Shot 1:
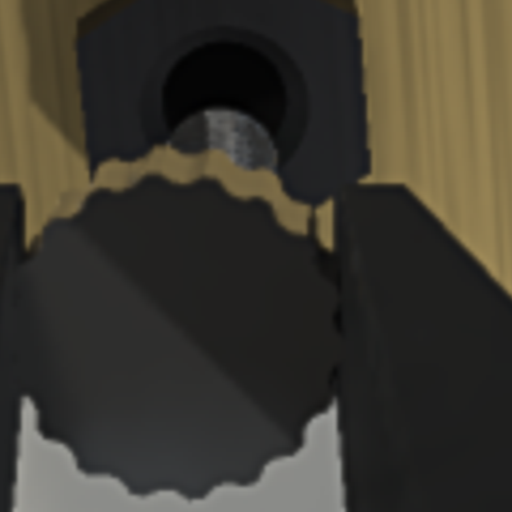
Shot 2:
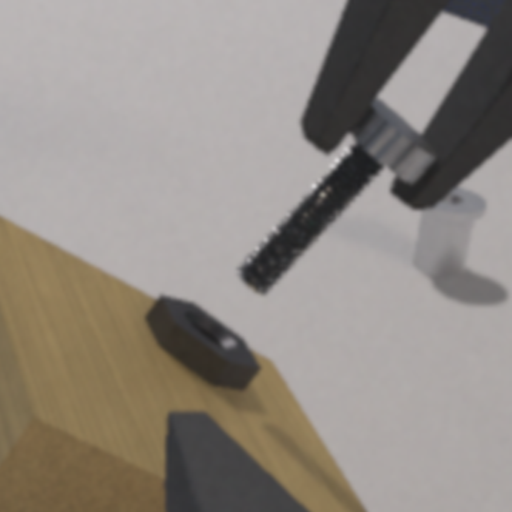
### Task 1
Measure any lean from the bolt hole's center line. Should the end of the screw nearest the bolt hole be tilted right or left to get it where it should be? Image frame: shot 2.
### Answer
right
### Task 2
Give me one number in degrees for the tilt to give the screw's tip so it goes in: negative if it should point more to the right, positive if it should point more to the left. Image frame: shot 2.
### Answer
-6°
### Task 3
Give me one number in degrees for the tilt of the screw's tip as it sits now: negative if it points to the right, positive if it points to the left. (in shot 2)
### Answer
+6°
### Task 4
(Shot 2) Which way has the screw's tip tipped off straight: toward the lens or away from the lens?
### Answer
Away from the lens, by 3°.
